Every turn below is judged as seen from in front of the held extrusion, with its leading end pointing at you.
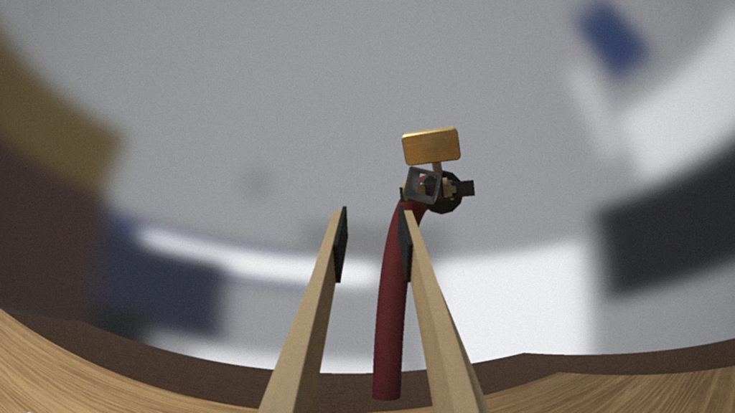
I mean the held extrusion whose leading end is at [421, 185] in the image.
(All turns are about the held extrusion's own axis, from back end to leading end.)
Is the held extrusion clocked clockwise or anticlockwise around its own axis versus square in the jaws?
Clockwise
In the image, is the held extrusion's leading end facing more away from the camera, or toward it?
Toward
